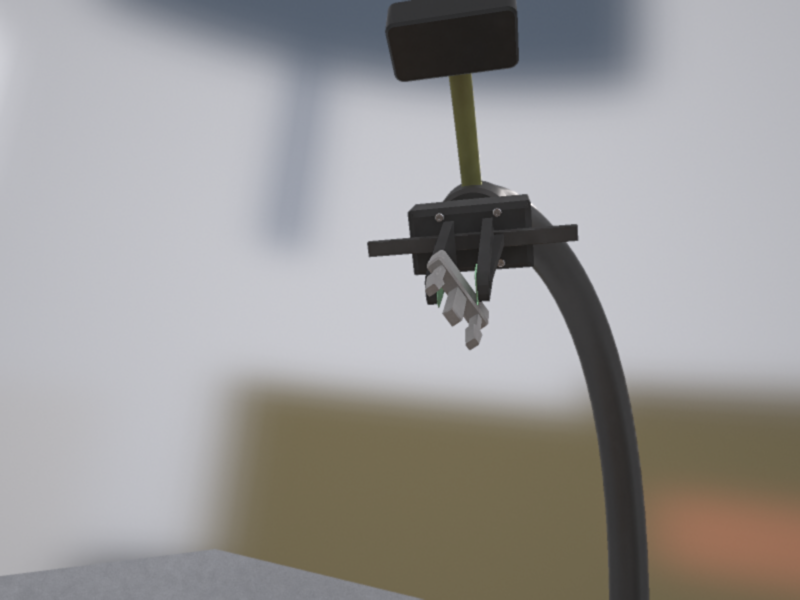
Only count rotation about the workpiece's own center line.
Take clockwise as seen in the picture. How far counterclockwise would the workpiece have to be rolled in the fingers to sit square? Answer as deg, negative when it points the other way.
-31
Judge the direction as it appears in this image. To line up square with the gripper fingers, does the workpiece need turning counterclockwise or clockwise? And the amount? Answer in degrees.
Clockwise, 31 degrees
